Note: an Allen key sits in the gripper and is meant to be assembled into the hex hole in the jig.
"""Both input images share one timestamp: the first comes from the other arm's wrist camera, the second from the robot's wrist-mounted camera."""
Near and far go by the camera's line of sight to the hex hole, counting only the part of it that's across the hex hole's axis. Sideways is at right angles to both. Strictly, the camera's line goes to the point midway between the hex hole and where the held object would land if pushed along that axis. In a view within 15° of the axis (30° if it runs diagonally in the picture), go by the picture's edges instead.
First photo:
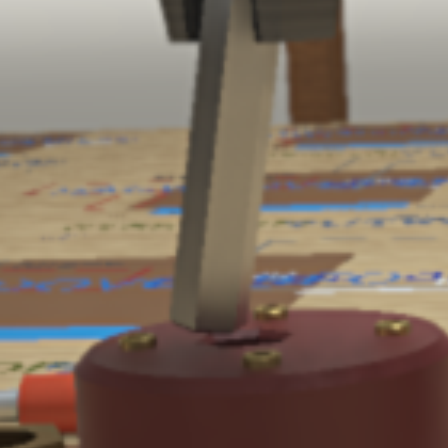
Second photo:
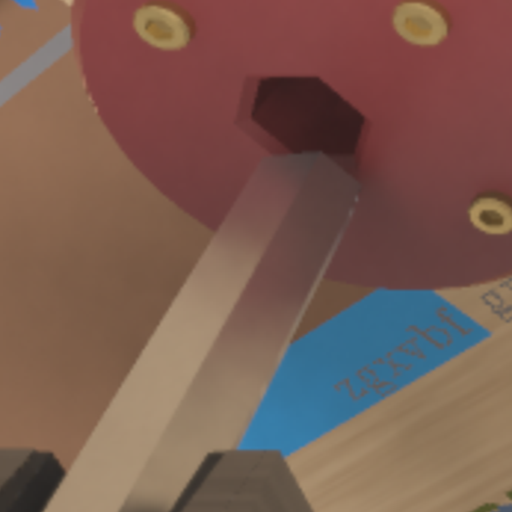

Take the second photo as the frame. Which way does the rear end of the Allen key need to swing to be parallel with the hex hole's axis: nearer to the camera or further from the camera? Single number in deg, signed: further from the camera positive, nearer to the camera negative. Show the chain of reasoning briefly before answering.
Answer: Leading end at [308, 187]
30 mm back along its center line: [172, 433]
If it were straight, that would be at [111, 457]
The difference has a component of 40.9 px nearer to the camera
At about 8.22 px/mm, that's 40.9 / 8.22 = 5.0 mm
Its rear end leans asin(5.0 / 30) = 10° that way, so its leading end points further from the camera
=> 10
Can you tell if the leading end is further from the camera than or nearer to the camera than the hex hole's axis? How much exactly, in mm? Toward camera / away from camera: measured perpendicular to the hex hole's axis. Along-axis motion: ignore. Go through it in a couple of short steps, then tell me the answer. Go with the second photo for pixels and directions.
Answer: The second photo: leading end at [308, 187], hex hole at [303, 123]
The first photo: leading end at [208, 325], hex hole at [244, 337]
Let g be the gap along the axis, d the offset away from the second photo's camera, and s the offset to the right in the second photo
s ≈ 3.6 mm
In the second photo it looks 4.6 mm out along the axis: 0.74 g + 0.67 d - 0.01 s = 4.6
In the first photo it looks -4.3 mm across the axis (right is positive): -1.0 d - 0.04 s = -4.3
Solving: g = 2.5 mm, d = 4.2 mm
=> 4.2 mm further
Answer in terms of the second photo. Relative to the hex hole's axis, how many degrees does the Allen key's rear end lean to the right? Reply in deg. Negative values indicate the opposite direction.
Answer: 4
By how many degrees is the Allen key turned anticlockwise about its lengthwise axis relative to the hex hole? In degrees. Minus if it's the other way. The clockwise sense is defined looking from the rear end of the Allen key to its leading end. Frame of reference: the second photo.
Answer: -1
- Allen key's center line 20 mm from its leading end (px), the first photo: [226, 166]
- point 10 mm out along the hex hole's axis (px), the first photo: [240, 258]
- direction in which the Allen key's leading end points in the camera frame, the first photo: [-0.14, 0.98, 0.17]
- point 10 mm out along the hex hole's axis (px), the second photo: [245, 197]
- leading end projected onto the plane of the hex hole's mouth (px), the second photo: [321, 170]
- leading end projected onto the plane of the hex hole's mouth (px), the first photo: [209, 345]
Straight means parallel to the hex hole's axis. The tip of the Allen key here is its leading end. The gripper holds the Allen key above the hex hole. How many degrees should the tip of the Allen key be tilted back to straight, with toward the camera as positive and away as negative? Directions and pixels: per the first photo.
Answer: +5°
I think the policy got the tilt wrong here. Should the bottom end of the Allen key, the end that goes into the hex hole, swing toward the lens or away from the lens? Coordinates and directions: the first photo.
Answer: toward
